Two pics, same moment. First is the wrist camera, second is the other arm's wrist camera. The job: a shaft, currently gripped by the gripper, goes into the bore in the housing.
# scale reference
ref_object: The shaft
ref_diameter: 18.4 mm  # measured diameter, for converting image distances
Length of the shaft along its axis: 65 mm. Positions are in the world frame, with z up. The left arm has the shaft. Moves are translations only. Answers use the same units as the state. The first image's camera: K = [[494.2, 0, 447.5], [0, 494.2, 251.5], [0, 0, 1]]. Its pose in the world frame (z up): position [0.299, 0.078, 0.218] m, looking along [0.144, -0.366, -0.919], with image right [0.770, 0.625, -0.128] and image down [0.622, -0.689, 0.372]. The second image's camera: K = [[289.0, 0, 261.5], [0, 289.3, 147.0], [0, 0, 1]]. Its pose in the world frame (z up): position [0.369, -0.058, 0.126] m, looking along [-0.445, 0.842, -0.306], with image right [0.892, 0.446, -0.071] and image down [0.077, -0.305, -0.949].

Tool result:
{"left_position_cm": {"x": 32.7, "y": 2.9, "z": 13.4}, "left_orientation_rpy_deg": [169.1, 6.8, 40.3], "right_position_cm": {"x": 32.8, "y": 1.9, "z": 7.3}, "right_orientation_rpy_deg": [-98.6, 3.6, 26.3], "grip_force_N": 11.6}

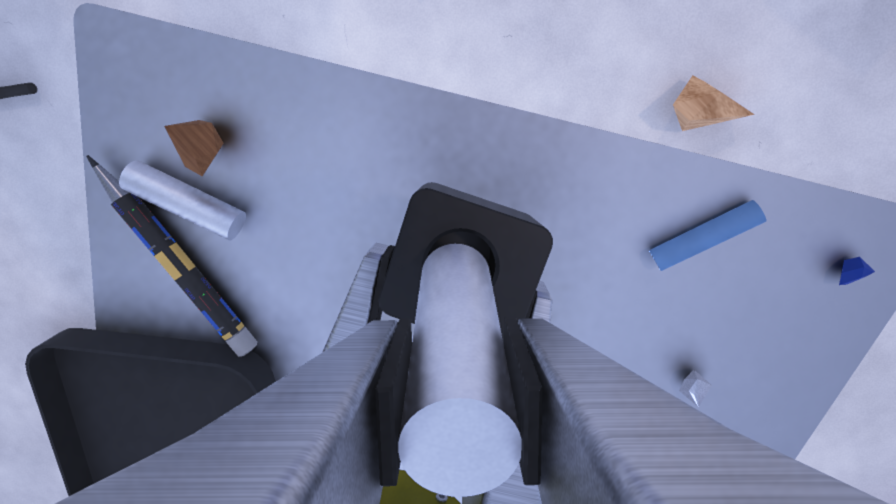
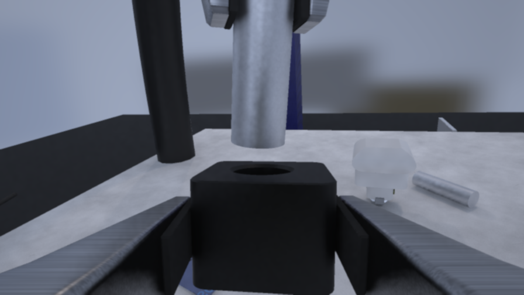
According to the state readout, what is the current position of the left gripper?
{"x": 32.7, "y": 2.9, "z": 13.4}
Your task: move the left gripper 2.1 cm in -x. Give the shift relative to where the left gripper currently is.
{"x": -2.1, "y": 0.0, "z": 0.0}
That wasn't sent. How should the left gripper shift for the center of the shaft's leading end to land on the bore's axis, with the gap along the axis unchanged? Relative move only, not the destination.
{"x": 0.1, "y": 0.1, "z": 0.0}
